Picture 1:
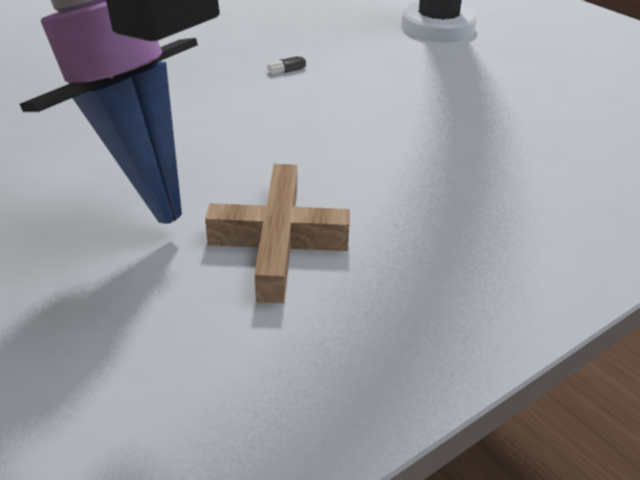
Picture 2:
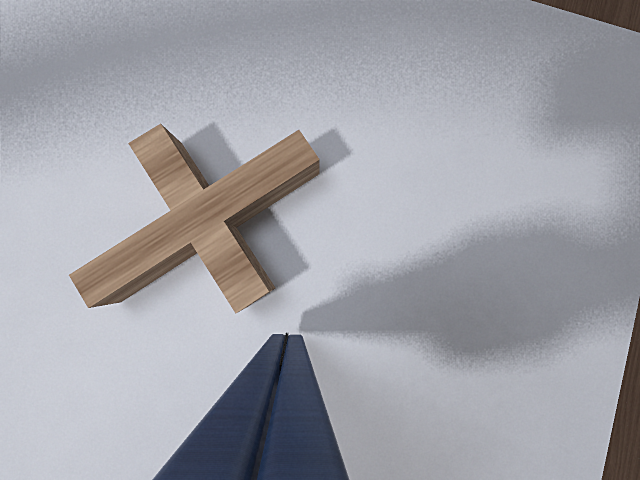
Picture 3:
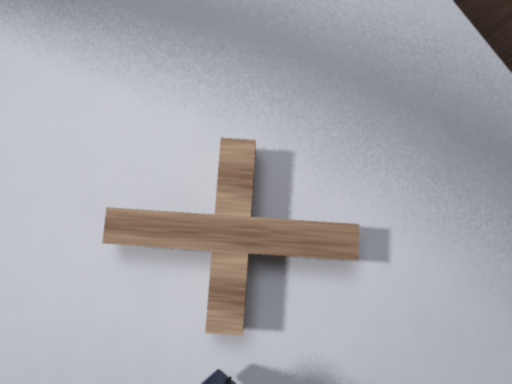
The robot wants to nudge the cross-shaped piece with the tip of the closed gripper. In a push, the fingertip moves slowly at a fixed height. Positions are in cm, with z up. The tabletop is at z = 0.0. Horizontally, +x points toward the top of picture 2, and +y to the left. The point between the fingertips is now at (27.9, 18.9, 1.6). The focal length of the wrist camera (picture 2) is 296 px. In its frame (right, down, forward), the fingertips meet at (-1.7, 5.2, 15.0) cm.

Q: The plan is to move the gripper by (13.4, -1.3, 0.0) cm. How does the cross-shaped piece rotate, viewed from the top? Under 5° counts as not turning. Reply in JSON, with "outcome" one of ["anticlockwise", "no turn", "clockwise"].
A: {"outcome": "anticlockwise"}
